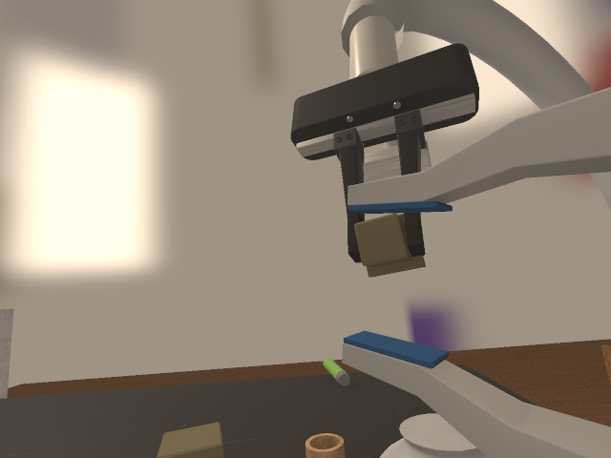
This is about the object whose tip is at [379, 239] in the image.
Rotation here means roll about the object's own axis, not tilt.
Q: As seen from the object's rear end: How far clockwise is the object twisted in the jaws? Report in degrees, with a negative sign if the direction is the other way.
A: 5

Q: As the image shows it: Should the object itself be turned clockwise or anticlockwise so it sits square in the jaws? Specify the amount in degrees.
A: Clockwise, 5 deg
